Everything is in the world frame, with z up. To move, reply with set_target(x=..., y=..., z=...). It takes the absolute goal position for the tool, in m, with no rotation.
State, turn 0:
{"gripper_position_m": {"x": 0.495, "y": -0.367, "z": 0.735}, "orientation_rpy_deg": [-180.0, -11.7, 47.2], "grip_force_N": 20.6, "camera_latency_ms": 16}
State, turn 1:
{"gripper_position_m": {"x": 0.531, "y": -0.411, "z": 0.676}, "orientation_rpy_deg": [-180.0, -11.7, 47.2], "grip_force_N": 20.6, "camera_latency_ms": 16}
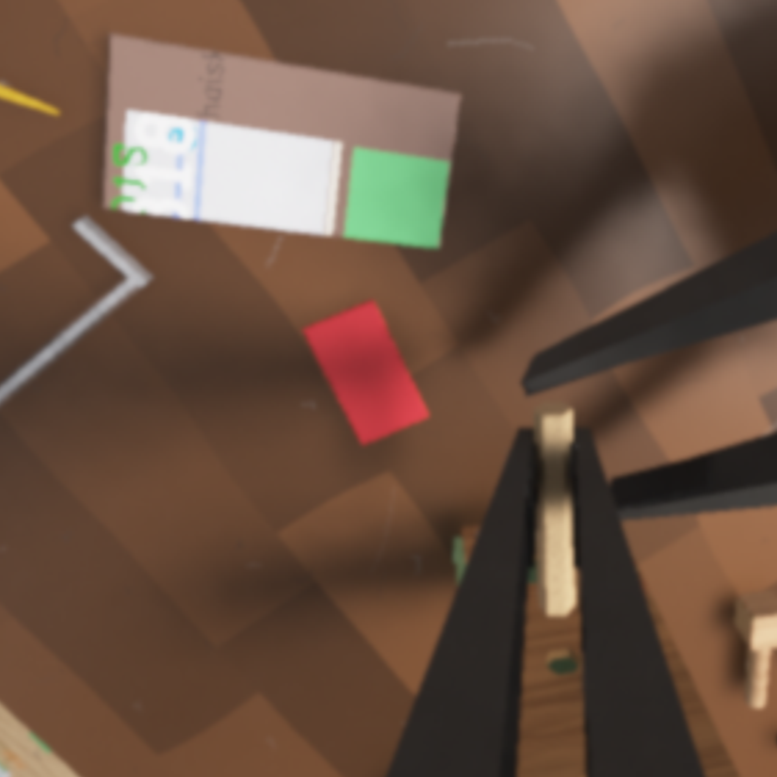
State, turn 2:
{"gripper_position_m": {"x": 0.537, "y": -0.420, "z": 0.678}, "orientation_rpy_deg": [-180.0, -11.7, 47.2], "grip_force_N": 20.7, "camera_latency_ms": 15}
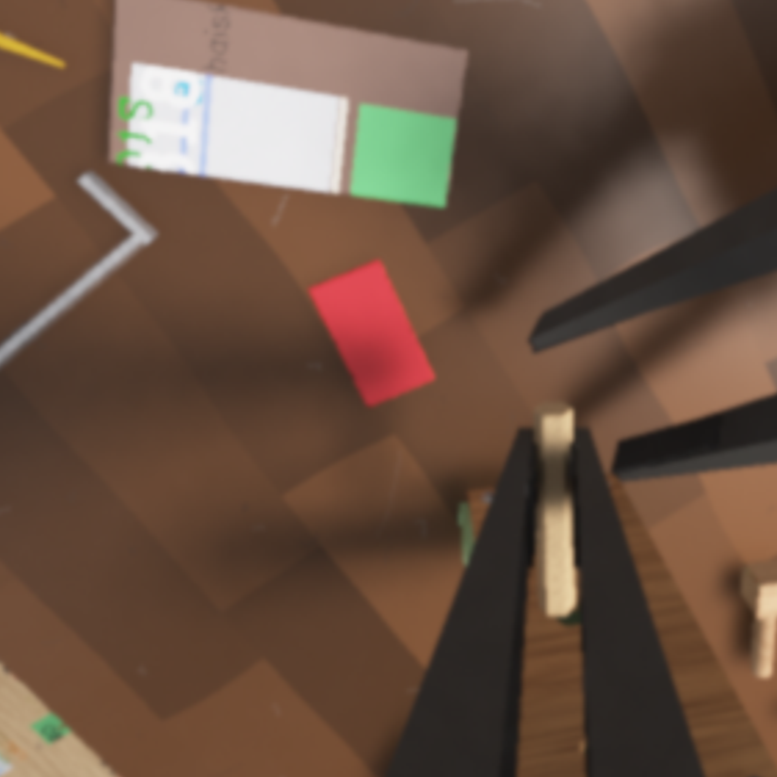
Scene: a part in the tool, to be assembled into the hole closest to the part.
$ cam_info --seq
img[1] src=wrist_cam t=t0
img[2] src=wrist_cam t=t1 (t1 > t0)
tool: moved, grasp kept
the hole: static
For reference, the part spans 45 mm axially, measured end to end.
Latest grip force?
20.7 N
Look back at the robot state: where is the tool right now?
{"x": 0.537, "y": -0.420, "z": 0.678}
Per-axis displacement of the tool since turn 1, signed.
{"x": 0.006, "y": -0.009, "z": 0.002}
